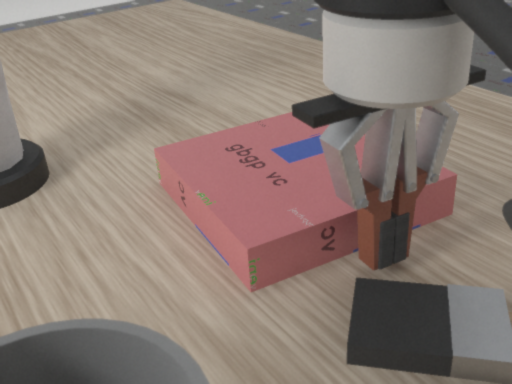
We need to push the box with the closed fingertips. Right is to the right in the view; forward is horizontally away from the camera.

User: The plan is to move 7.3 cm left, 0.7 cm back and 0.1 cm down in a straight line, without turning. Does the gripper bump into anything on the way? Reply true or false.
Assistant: true
